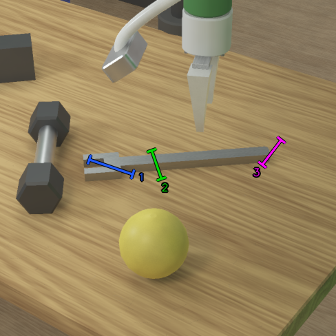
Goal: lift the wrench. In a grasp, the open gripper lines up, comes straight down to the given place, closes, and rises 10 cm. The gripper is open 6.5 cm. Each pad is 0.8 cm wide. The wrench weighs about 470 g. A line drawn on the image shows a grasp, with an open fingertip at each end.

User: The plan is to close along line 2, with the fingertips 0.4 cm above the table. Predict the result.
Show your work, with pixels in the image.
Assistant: Open fingertips: (151, 150) and (161, 178)
Way in: clear.
The fingers overlap it by 0.7 cm from their tips.
Width at the pads: 1.9 cm
Once gripped, the pads press on it head-on.
Weight: about 470 g
Center of mass: (168, 161), 1.6 cm horizontally from the middle of where it's gripped
The pads can hold that.
Answer: It's held firmly, and lifts cleanly.
